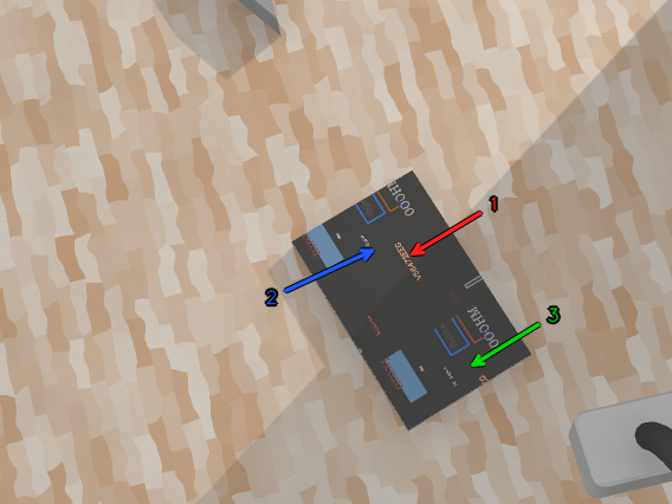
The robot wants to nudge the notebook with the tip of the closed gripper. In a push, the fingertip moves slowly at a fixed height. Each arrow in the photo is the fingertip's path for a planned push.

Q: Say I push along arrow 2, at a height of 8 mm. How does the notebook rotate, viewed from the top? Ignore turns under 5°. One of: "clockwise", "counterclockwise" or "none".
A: clockwise
